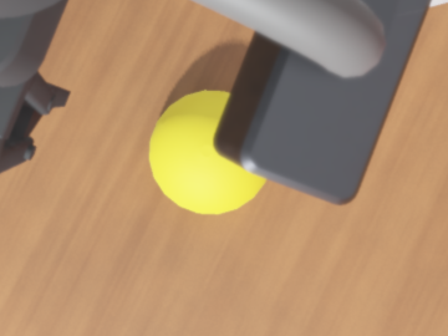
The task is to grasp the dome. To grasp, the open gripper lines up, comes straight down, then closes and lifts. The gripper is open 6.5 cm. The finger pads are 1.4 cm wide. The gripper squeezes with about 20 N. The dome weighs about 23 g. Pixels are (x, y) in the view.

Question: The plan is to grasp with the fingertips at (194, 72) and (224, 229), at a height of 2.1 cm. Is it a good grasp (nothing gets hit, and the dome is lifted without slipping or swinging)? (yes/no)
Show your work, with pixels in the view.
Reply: Way in: clear.
The fingers overlap it by 0.5 cm from their tips.
They meet a corner or a slope.
That's too steep for friction to hold.
Answer: no
